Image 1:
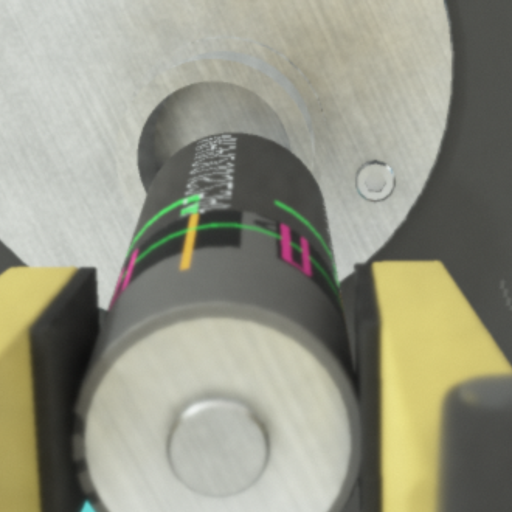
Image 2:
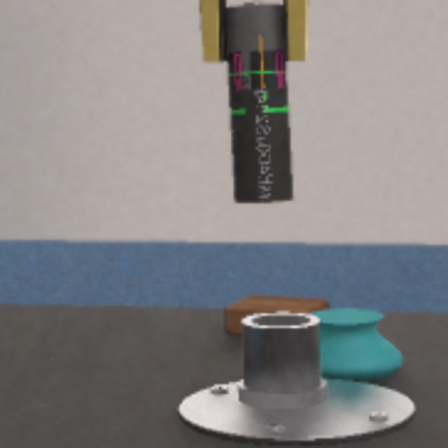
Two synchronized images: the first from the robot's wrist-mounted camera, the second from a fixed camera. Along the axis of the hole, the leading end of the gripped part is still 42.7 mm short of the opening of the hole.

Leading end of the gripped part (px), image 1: [235, 223]
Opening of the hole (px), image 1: [214, 159]
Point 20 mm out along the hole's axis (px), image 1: [203, 176]
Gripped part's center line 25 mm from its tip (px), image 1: [231, 280]
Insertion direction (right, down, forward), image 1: [-0.02, -0.25, 0.97]
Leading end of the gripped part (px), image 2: [264, 201]
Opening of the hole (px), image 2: [280, 320]
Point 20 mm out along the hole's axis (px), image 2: [279, 265]
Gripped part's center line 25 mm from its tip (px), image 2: [260, 131]
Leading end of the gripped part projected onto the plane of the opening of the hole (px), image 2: [266, 318]
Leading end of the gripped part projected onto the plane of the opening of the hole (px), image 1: [252, 177]
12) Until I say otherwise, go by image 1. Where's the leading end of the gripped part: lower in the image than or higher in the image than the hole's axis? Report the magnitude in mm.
3 mm lower
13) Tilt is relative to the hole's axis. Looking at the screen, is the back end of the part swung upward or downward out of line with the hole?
downward
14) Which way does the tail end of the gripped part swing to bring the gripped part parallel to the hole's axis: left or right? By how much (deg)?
2° left
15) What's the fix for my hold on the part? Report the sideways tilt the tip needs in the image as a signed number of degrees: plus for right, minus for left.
2°
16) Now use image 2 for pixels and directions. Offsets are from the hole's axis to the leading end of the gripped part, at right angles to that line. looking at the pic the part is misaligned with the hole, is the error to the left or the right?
to the left
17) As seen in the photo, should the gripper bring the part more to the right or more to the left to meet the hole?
It should bring it more to the right.
